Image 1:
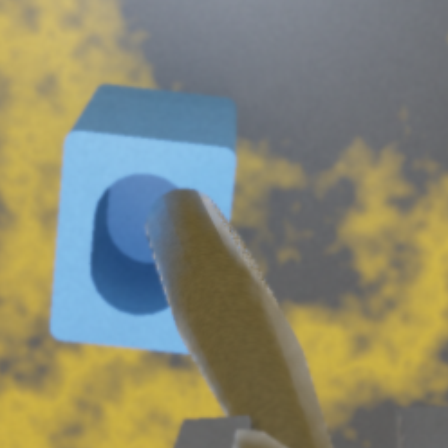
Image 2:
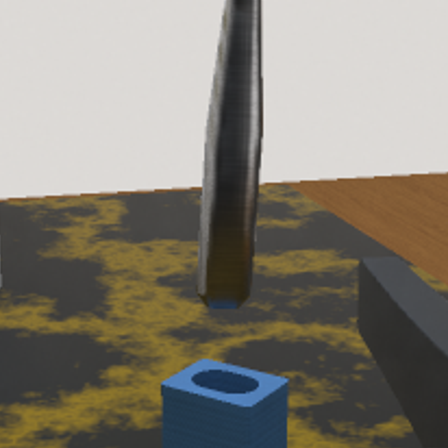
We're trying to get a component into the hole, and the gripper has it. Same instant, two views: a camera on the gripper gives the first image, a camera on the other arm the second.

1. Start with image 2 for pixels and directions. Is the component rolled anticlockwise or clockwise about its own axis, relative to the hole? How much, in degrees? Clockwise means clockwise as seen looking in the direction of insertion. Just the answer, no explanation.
41° anticlockwise
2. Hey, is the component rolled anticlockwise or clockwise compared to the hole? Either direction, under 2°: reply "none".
anticlockwise
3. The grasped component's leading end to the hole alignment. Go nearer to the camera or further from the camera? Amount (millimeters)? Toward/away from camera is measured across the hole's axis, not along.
9 mm nearer
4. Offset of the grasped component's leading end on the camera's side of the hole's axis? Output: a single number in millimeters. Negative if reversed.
-9
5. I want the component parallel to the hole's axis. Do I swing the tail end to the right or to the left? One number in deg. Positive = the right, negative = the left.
-3
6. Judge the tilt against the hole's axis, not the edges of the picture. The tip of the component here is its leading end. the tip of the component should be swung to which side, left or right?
right
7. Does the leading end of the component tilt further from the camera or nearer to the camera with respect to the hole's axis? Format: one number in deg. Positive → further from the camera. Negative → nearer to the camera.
-6
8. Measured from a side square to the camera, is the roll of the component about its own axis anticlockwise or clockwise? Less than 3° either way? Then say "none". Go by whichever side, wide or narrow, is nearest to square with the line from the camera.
anticlockwise
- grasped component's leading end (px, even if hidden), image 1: (195, 239)
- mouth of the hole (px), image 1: (142, 245)
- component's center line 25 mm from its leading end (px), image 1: (215, 284)
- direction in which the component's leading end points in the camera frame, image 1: [-0.16, -0.32, 0.93]
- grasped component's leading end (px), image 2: (222, 306)
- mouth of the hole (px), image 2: (225, 381)
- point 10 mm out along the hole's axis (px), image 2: (225, 348)
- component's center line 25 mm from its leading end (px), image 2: (228, 219)
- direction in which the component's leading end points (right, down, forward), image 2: [-0.05, 0.97, 0.23]
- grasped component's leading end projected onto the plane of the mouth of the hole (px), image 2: (222, 369)
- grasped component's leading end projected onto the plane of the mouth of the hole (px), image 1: (199, 211)
